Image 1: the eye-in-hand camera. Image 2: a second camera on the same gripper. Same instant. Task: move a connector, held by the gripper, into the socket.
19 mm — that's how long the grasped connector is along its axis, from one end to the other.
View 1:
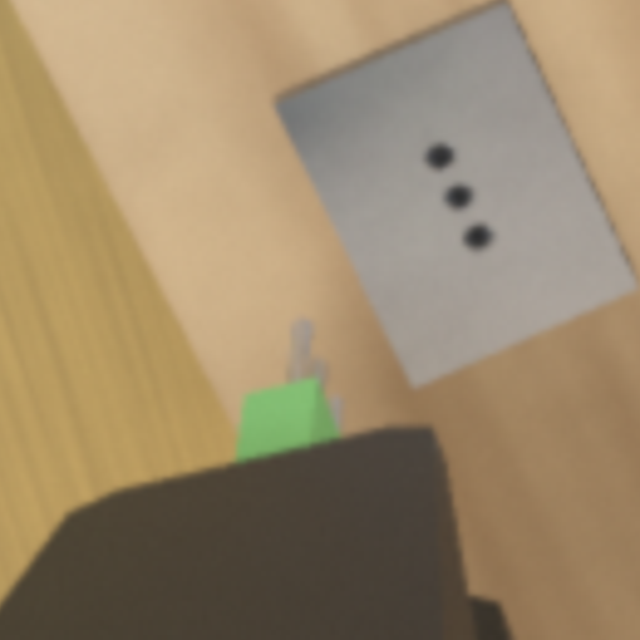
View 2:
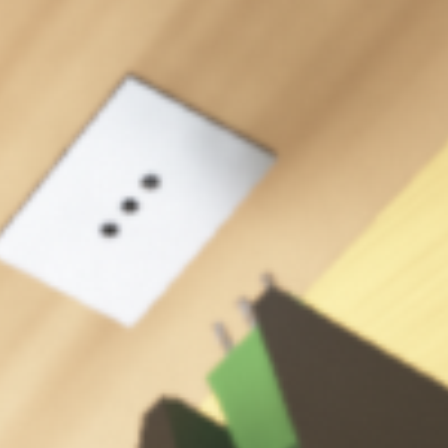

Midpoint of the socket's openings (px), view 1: [459, 198]
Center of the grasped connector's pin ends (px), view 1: [318, 365]
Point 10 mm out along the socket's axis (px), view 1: [473, 300]
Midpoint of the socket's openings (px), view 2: [129, 206]
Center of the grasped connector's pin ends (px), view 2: [242, 301]
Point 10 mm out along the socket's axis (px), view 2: [133, 281]
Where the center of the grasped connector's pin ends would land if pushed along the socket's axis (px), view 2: [236, 246]
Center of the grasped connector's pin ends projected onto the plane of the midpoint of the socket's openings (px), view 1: [316, 286]
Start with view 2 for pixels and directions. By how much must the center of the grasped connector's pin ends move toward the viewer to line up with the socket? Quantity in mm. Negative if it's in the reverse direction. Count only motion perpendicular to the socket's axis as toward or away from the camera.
4.5
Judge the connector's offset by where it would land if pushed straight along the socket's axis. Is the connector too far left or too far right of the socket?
right
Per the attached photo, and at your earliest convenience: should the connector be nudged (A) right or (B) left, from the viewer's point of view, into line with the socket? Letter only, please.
B
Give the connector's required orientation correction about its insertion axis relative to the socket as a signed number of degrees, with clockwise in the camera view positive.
-7°
